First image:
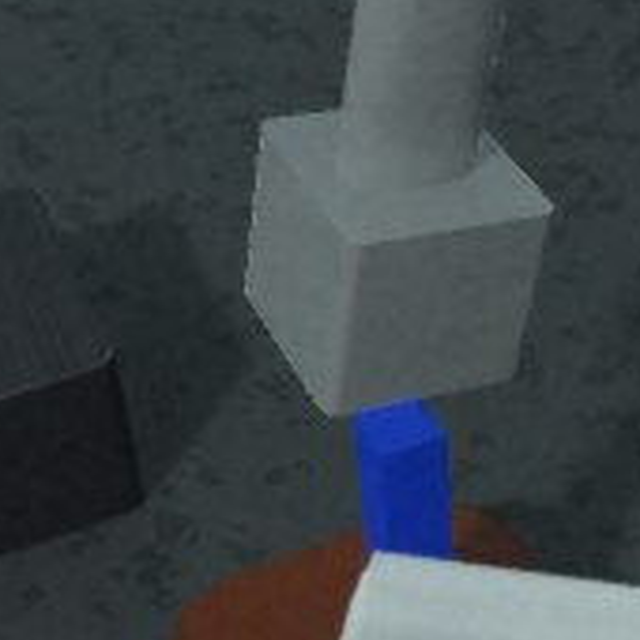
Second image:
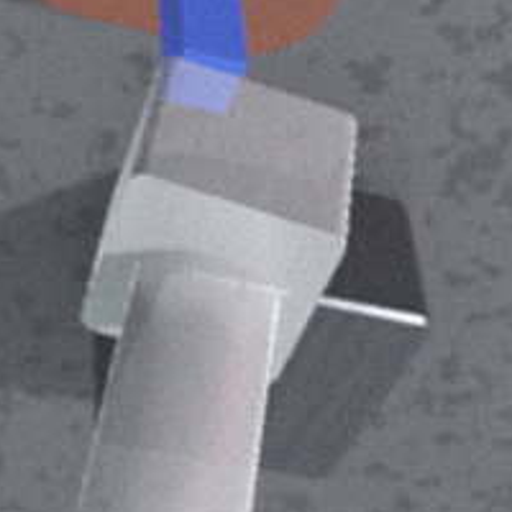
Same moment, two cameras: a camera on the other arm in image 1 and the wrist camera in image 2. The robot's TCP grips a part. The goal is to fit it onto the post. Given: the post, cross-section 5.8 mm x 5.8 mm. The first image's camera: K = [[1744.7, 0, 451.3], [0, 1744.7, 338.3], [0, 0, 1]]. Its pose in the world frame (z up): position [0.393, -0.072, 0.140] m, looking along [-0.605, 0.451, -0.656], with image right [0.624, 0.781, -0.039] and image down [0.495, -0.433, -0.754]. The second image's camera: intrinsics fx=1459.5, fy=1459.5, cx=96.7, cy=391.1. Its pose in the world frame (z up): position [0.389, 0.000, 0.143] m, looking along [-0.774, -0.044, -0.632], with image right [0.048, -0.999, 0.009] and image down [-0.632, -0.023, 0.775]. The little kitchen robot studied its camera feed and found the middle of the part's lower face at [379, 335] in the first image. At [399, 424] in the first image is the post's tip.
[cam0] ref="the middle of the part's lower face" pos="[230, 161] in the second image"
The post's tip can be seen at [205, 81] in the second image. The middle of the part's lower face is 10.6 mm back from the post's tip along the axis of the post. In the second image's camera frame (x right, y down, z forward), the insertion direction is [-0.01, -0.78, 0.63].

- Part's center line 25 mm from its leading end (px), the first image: [425, 48]
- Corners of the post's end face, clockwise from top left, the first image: [353, 413], [417, 391], [446, 434], [381, 457]
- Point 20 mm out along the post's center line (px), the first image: [383, 229]
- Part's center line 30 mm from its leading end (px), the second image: [181, 423]
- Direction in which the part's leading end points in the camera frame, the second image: [0.17, -0.71, 0.68]
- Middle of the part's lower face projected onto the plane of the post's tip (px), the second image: [221, 79]
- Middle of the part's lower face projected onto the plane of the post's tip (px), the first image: [387, 433]
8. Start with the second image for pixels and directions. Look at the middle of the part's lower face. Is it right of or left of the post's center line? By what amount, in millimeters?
Right, 1 mm
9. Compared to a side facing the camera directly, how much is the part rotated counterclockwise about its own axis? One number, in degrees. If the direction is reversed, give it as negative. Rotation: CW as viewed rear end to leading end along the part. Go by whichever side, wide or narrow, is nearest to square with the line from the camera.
-9.9
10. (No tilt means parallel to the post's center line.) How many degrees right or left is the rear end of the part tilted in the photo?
9.9° left.
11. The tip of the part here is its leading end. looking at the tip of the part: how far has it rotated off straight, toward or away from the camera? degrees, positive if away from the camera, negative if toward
+5.9°
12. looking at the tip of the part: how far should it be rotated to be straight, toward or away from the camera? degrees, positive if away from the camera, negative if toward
-5.9°
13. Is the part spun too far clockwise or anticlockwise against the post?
anticlockwise
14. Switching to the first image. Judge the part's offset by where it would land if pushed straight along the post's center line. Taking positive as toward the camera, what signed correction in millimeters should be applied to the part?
-1 mm
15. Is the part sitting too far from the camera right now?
No
